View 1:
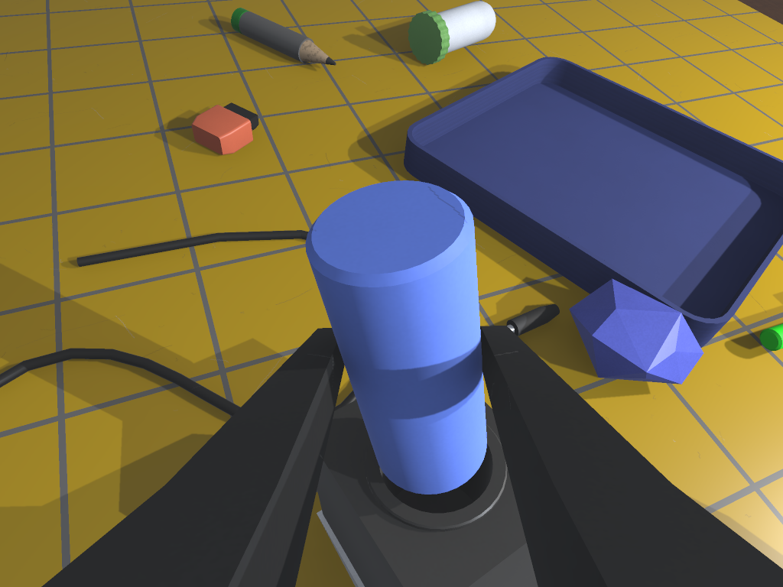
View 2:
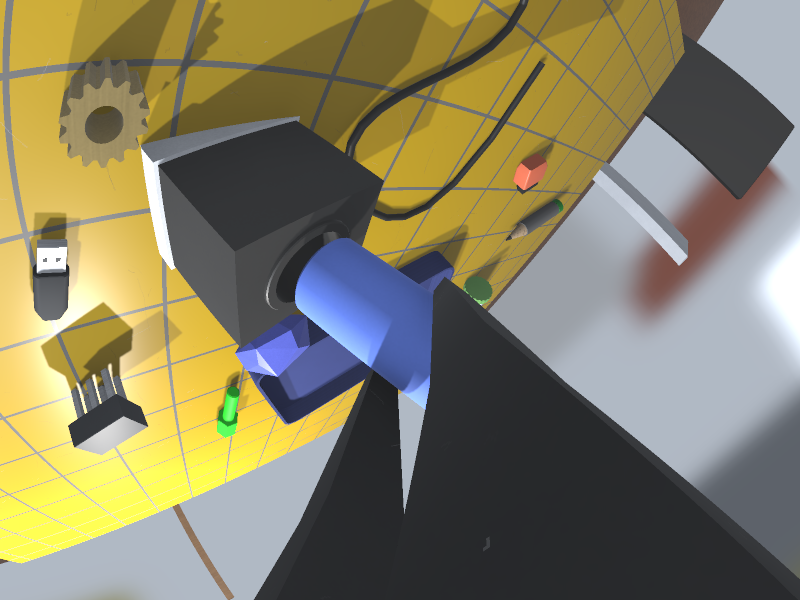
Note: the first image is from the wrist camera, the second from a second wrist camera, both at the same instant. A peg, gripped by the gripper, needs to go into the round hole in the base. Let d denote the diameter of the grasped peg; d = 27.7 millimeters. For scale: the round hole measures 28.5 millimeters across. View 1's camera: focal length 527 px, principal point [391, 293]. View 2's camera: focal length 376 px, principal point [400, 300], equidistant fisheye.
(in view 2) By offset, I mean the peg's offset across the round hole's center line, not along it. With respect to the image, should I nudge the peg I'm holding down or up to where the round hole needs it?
down
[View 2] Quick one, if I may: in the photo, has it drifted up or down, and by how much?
Up, 2 mm
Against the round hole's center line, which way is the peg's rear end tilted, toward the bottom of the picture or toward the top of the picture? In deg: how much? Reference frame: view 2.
4.9° up
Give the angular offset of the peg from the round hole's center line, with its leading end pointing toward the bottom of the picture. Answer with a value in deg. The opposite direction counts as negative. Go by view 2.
4.9
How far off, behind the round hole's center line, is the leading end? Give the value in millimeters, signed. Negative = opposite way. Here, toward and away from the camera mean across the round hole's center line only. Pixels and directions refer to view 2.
1
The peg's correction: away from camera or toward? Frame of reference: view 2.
Toward the camera.
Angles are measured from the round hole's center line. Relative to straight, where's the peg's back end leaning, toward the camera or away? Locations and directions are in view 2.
It's leaning toward the camera.
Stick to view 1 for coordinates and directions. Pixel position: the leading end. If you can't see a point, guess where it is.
[430, 443]
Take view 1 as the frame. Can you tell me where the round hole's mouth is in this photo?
[435, 459]
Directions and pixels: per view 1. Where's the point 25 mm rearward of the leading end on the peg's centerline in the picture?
[418, 382]
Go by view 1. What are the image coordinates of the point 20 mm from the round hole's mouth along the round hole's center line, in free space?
[437, 408]
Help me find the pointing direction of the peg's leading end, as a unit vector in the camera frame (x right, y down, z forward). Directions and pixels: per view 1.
[0.15, 0.72, 0.68]
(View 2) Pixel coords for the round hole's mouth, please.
[310, 268]
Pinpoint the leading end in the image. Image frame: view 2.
[324, 274]
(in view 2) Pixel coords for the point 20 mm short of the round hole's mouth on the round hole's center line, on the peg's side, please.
[354, 308]
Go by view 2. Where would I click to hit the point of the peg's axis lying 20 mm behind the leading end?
[372, 309]
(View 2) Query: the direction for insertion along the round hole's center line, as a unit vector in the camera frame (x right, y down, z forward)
[-0.74, -0.64, 0.21]
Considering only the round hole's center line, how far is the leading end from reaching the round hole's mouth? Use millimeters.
5 mm
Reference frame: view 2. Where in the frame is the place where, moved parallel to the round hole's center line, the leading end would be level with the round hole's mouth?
[315, 265]
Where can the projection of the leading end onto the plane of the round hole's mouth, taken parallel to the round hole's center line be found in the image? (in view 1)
[430, 453]
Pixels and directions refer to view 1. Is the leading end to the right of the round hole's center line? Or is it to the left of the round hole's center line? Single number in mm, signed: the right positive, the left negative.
-1
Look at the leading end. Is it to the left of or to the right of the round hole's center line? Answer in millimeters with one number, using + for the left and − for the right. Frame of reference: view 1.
1
